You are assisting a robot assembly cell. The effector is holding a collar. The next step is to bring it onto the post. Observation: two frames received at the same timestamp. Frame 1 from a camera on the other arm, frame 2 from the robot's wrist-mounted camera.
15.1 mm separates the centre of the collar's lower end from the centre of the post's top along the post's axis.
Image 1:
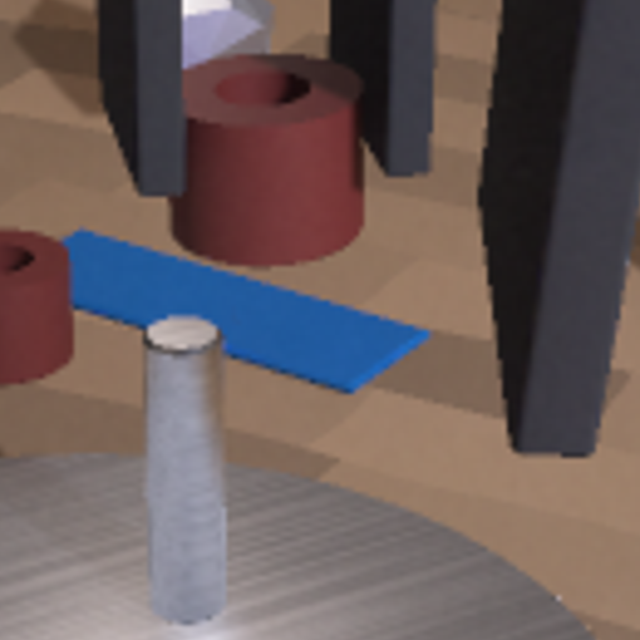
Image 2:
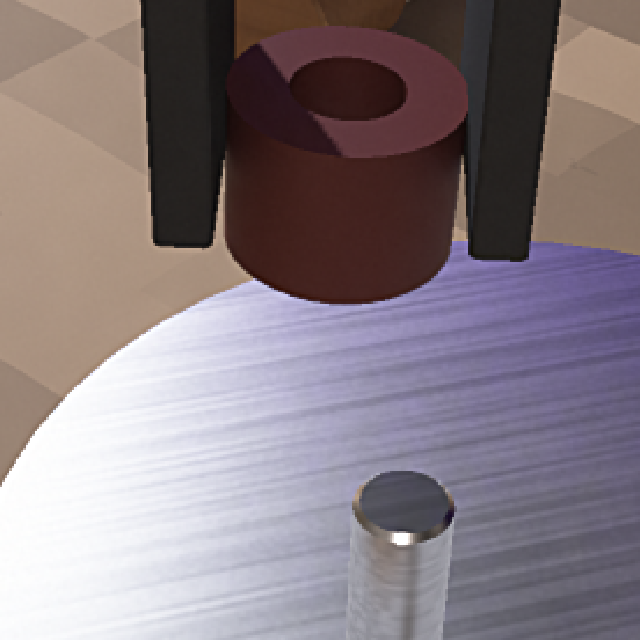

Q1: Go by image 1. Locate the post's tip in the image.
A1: (182, 332)
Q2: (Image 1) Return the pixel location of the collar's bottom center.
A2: (266, 227)
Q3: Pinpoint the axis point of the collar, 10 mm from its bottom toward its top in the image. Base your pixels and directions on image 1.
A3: (263, 116)
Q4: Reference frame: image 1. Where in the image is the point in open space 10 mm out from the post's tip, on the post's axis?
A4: (180, 232)
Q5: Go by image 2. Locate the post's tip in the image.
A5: (404, 501)
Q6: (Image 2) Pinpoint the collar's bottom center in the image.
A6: (338, 235)
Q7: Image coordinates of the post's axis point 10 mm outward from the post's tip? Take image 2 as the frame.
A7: (412, 399)
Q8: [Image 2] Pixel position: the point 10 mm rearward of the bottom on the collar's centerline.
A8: (346, 118)
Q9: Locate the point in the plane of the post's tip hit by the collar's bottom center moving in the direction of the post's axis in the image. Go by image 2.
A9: (332, 391)
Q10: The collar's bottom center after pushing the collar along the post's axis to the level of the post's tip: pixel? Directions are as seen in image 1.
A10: (266, 385)
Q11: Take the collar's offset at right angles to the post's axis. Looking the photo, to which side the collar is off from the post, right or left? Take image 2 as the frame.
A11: Left
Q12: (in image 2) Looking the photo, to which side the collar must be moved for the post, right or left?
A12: Right
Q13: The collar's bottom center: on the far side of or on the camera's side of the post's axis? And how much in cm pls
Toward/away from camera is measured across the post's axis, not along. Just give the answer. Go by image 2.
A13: 1.2 cm to the far side
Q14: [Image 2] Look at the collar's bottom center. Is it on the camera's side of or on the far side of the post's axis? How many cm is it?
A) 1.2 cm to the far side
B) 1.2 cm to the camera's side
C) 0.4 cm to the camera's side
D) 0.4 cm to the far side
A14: A
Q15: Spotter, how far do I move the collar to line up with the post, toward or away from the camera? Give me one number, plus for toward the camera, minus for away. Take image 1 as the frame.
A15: -11 mm
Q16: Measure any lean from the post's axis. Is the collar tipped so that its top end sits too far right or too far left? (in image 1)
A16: left
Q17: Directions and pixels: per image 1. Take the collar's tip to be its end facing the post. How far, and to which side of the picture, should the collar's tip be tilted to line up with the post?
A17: 2° to the left
